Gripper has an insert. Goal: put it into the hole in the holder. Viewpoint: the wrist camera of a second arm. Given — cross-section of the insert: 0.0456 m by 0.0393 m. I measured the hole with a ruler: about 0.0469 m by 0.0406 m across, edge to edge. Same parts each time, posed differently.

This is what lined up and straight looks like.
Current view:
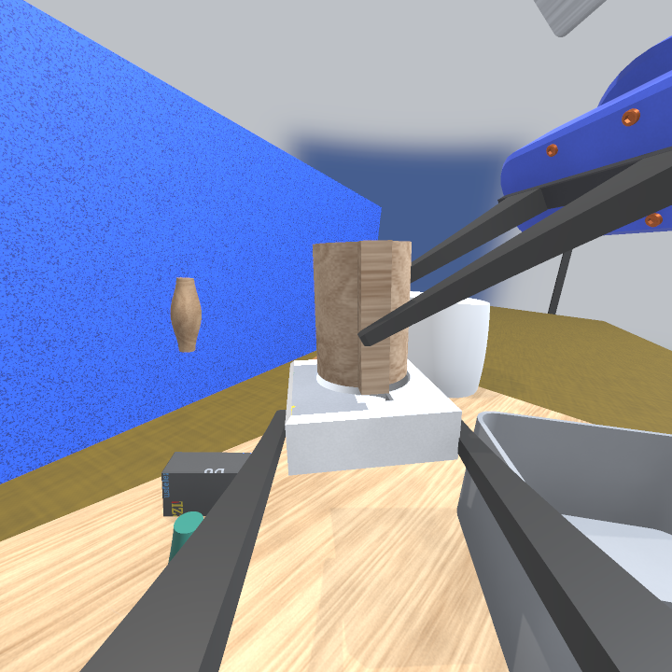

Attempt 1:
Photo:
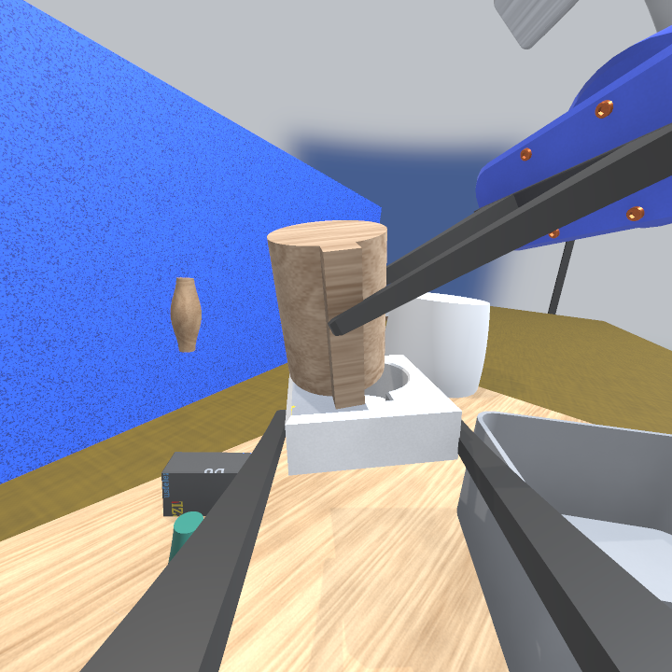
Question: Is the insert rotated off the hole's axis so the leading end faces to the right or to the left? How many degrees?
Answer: 2° right
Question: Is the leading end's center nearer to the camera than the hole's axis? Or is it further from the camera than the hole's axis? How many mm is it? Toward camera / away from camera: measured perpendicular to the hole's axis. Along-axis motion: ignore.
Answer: 8.6 mm nearer
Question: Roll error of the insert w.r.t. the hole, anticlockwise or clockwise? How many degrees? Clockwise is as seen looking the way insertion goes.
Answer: 3° anticlockwise
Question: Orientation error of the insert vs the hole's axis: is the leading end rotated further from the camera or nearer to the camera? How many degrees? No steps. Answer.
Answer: 15° further
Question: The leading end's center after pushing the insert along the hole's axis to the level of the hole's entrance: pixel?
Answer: (336, 381)
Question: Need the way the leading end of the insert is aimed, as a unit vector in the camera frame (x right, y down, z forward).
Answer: [0.06, 0.87, 0.49]

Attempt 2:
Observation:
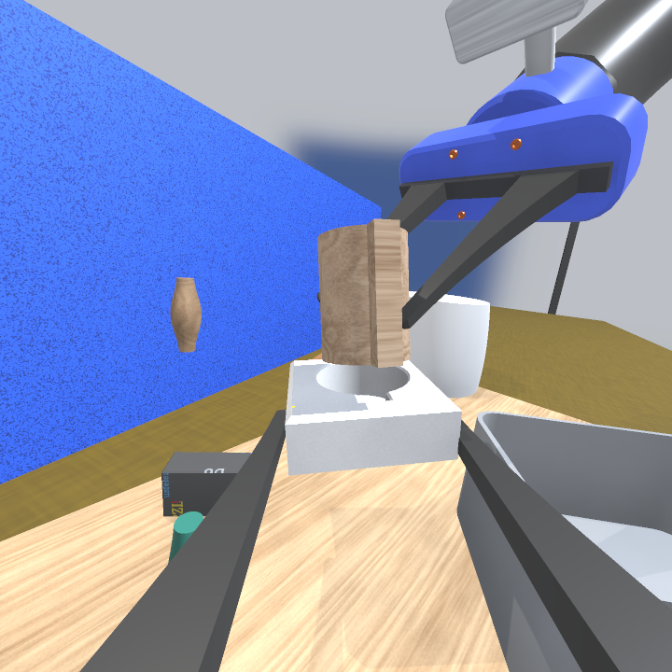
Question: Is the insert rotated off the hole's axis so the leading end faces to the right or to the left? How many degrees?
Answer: 2° right
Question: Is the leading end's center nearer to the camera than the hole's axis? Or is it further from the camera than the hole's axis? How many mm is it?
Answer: 3.6 mm further
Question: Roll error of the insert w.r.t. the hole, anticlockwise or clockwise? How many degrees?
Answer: 9° anticlockwise
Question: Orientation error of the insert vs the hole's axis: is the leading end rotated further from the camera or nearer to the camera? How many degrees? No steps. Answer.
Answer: 11° nearer
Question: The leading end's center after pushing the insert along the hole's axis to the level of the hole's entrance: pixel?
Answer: (365, 371)
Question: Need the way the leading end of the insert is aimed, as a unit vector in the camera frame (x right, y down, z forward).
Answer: [0.04, 1.00, 0.06]

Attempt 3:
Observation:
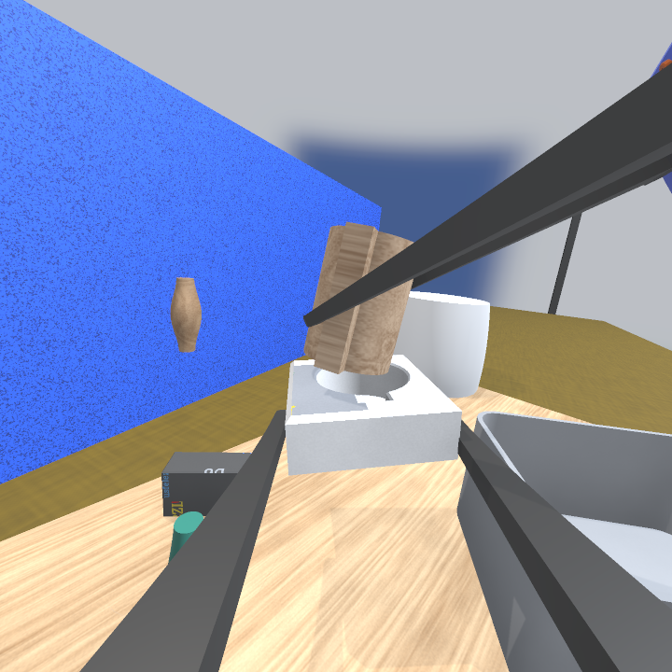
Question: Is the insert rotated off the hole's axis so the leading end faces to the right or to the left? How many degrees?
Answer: 14° left
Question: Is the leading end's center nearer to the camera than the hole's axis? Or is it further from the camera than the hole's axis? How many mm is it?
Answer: 3.3 mm further
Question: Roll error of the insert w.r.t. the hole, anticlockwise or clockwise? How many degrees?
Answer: 26° clockwise
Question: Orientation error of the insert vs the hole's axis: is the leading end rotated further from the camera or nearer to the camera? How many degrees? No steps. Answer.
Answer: 5° nearer
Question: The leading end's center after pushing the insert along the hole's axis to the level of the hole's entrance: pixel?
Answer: (346, 371)
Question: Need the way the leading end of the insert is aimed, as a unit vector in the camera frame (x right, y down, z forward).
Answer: [-0.23, 0.96, 0.17]

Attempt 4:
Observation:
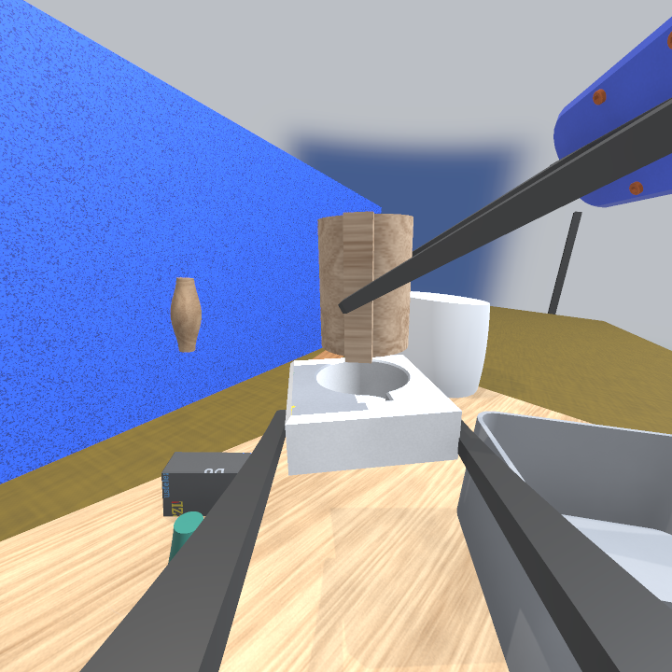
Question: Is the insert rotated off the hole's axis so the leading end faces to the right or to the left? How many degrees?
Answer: 0°
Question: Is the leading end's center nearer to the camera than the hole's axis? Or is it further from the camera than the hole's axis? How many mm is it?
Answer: 7.4 mm further
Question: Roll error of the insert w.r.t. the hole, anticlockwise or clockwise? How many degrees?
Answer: 17° clockwise
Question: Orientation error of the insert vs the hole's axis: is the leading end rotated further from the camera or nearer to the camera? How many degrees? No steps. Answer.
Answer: 0°
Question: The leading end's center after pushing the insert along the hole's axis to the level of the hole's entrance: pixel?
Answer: (364, 368)
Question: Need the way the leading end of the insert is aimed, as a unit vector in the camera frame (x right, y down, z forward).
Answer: [0.02, 0.97, 0.26]

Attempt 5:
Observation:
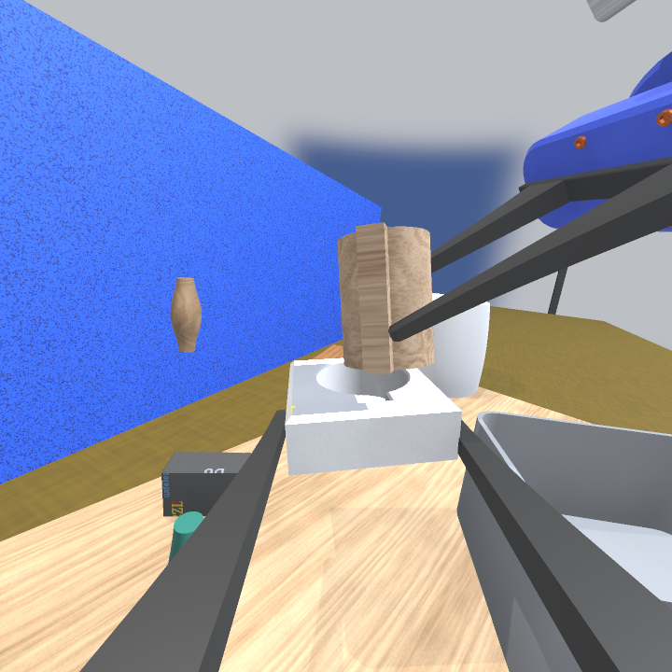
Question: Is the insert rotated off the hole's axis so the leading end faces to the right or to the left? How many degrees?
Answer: 3° right
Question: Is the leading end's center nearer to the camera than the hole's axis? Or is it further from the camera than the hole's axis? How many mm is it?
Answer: 2.4 mm further
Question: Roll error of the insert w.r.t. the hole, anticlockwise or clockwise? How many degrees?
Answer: 25° clockwise
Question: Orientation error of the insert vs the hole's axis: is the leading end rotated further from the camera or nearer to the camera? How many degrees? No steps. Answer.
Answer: 10° nearer
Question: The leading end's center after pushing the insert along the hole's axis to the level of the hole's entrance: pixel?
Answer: (387, 372)
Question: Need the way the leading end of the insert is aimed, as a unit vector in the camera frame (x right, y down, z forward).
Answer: [0.06, 1.00, 0.07]

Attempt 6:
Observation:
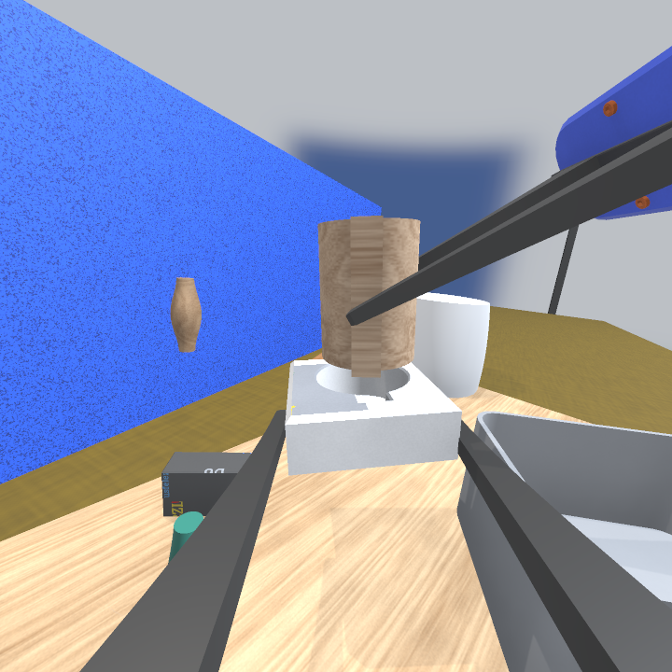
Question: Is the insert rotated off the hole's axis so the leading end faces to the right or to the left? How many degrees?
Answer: 0°
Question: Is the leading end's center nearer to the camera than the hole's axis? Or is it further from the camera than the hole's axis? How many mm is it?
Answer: 1.2 mm nearer
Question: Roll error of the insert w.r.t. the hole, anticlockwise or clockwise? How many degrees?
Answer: 13° clockwise
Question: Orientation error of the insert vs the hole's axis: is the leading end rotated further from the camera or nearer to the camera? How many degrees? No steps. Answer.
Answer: 0°
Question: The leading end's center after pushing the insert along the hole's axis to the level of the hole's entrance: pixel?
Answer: (367, 375)
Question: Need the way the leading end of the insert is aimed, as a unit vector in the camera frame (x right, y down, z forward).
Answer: [0.02, 0.97, 0.25]

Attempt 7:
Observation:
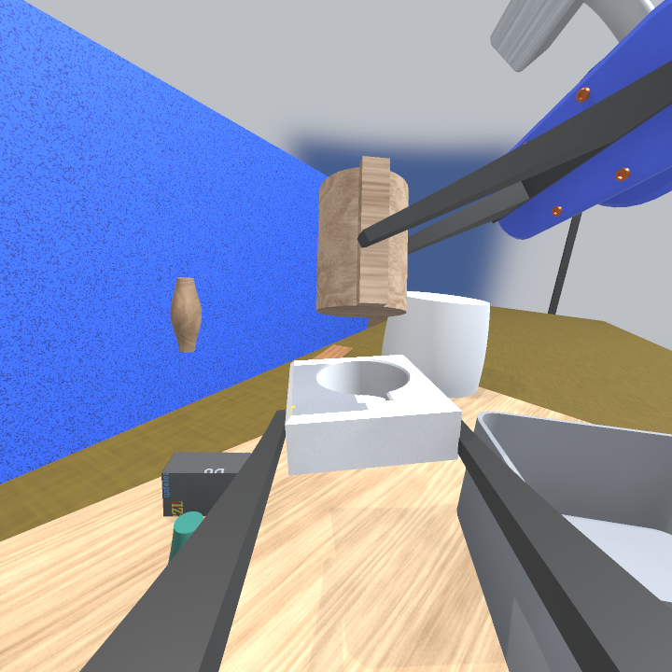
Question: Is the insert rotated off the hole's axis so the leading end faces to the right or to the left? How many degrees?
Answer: 1° left
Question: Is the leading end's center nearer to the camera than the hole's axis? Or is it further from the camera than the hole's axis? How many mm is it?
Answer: 4.4 mm further
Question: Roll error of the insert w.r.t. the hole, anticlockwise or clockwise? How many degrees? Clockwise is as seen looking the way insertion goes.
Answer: 1° clockwise
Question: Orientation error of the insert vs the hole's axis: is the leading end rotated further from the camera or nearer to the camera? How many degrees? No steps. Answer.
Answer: 18° nearer
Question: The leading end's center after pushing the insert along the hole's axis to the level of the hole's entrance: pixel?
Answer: (360, 370)
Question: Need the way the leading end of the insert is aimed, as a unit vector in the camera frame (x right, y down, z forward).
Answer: [-0.02, 1.00, -0.05]
